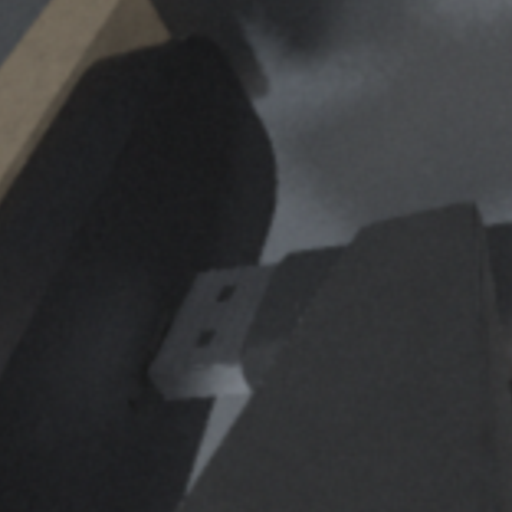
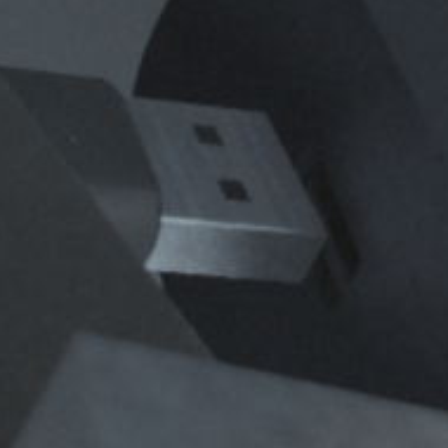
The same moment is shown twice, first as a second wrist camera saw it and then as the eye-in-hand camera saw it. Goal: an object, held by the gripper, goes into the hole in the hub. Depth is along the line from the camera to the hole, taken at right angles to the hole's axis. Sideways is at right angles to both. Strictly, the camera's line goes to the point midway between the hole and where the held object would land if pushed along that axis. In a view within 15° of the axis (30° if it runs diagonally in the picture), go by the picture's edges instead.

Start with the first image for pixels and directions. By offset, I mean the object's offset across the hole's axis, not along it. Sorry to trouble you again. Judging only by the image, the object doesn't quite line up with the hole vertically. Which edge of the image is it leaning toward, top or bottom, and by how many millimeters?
Top, 2 mm

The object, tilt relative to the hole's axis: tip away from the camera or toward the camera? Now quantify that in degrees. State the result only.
Away, 6°

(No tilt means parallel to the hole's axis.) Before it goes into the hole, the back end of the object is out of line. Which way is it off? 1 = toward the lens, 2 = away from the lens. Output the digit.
1

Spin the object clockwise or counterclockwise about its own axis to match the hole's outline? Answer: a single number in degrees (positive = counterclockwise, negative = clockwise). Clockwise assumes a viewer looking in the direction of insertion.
1

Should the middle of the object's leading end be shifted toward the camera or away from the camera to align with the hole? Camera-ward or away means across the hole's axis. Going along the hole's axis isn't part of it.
Toward

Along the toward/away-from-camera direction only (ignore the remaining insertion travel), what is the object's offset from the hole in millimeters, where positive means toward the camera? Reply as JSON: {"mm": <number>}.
{"mm": -1}

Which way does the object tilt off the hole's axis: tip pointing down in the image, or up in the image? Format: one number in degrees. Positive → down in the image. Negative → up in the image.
-4

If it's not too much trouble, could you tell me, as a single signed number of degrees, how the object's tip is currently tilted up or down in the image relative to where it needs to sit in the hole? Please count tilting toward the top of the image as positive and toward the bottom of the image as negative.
+4°
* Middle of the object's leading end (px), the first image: (182, 334)
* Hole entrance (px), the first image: (159, 359)
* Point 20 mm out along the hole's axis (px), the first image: (329, 324)
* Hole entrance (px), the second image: (319, 224)
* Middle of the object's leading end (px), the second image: (284, 195)
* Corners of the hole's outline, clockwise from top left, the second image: (310, 138), (363, 263), (329, 316), (280, 189)
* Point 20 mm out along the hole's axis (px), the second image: (34, 160)
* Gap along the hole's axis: 2 mm
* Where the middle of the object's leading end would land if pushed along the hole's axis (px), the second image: (308, 201)
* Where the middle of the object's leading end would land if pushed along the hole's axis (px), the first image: (167, 337)

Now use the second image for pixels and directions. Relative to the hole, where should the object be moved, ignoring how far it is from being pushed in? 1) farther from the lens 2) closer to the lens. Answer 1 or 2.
2

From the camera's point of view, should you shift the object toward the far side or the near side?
The near side
